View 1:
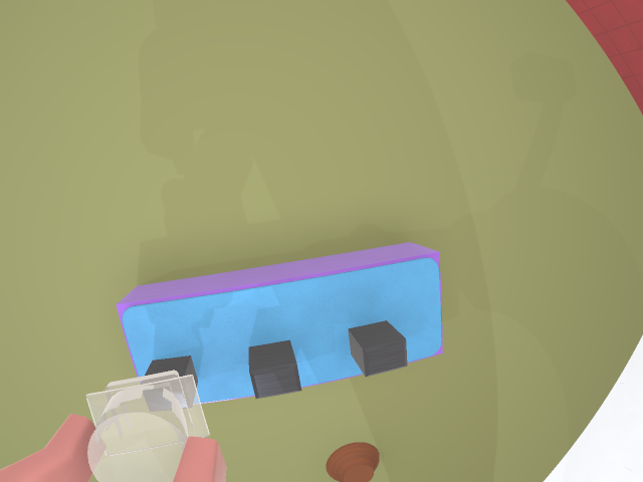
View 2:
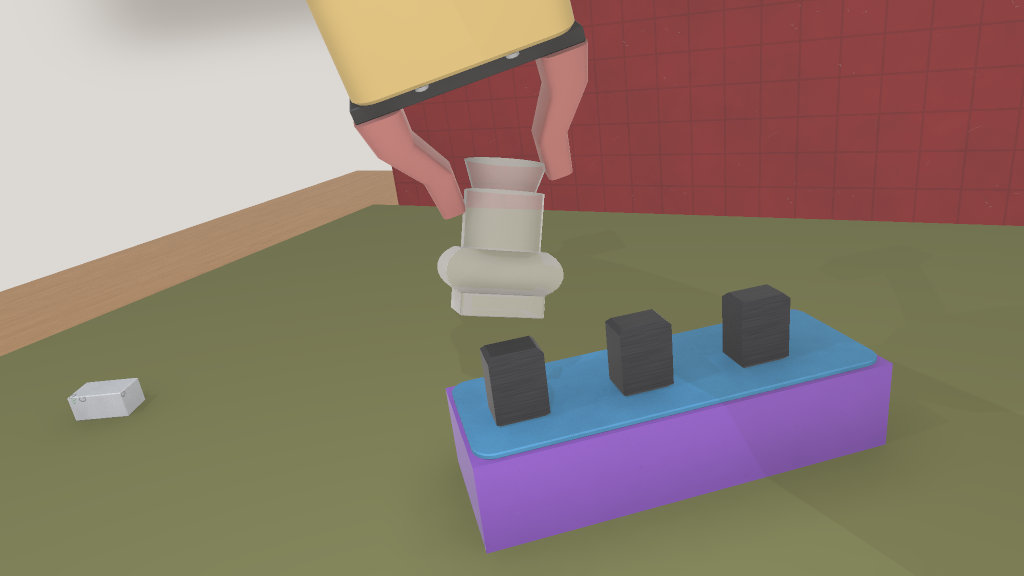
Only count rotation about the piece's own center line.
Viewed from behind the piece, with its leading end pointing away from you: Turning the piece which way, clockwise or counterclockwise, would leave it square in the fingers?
clockwise

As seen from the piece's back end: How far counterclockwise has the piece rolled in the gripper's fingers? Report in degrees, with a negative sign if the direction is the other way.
+12
